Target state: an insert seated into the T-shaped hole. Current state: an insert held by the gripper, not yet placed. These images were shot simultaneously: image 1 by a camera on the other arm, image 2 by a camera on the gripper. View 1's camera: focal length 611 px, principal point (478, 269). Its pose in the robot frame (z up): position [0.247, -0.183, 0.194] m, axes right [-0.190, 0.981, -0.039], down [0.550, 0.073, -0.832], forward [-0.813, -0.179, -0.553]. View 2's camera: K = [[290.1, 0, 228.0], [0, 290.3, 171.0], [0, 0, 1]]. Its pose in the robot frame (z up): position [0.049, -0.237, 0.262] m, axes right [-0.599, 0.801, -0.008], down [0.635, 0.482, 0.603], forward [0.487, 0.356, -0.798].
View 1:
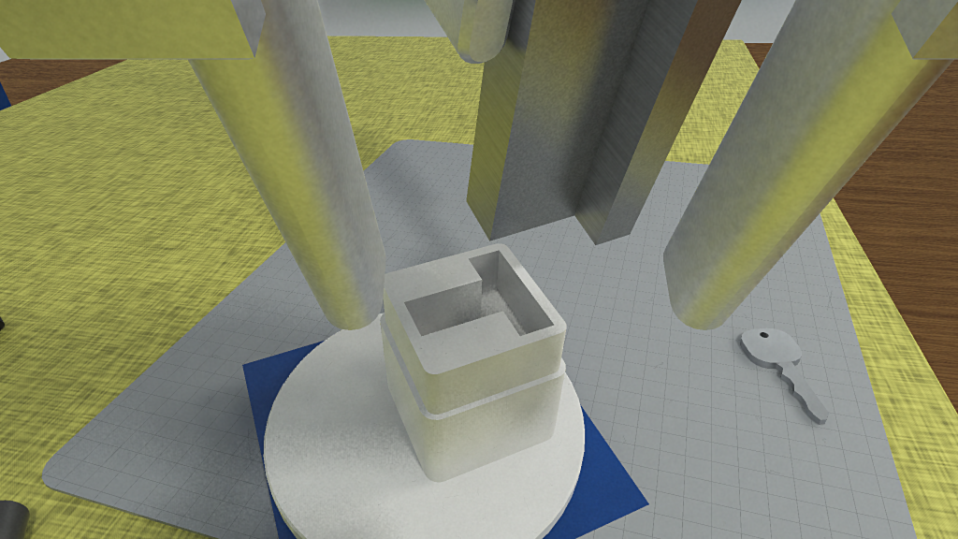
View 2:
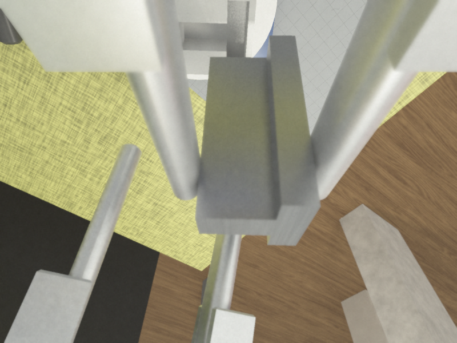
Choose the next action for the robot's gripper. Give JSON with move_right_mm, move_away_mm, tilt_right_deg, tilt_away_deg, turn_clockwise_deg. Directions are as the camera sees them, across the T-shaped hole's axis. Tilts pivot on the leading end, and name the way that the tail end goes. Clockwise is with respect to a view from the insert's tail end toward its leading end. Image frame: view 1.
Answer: {"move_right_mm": -19.3, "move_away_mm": -7.5, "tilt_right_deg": -6, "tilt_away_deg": 12, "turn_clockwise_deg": 2}
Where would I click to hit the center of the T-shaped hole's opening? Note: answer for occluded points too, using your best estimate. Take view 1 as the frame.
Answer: (470, 301)
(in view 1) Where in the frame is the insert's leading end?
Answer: (538, 203)
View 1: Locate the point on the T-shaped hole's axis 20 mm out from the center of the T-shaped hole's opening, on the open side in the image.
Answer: (471, 255)
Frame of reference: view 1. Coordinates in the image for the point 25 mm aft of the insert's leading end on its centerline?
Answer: (555, 140)
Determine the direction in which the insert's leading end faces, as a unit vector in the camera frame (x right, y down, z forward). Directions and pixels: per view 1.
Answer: [-0.11, 0.59, 0.80]
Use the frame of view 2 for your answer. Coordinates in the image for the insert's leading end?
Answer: (249, 70)
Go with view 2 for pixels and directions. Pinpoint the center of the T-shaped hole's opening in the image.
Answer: (213, 37)
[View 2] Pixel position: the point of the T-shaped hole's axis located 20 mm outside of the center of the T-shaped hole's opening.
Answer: (211, 51)
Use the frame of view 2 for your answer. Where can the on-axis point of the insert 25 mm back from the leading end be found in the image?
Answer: (249, 105)
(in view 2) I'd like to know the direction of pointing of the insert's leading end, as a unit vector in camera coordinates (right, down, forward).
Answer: [0.03, -0.85, 0.52]
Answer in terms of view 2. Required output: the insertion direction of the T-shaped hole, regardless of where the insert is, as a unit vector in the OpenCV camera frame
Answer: [0.01, -0.71, 0.70]
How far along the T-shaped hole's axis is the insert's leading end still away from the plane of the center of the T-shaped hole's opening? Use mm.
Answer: 36 mm
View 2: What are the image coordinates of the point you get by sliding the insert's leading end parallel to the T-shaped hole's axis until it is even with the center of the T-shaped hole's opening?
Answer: (247, 43)
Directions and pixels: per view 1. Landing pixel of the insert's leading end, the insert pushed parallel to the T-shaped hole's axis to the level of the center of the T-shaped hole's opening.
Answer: (529, 289)
